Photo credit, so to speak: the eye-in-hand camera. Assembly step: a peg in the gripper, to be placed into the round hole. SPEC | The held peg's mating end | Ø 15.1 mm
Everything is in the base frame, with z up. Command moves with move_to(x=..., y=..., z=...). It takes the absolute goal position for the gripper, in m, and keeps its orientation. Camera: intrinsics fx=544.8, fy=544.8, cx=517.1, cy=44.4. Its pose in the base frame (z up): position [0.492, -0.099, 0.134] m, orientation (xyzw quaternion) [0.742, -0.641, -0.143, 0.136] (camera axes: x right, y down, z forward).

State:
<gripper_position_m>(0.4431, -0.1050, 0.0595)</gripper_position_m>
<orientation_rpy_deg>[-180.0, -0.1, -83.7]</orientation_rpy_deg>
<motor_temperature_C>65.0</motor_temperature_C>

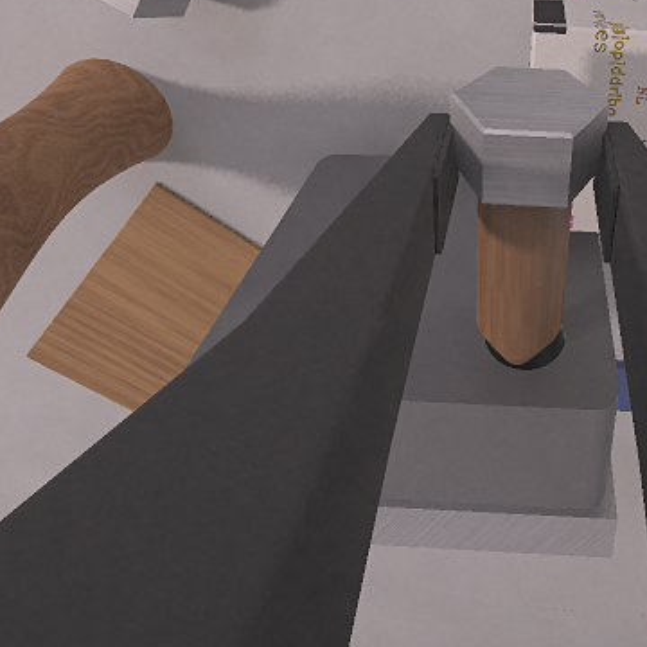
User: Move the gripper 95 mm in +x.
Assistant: move_to(x=0.5381, y=-0.1050, z=0.0595)
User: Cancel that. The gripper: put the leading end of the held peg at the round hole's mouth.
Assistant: move_to(x=0.4419, y=-0.1064, z=0.0543)
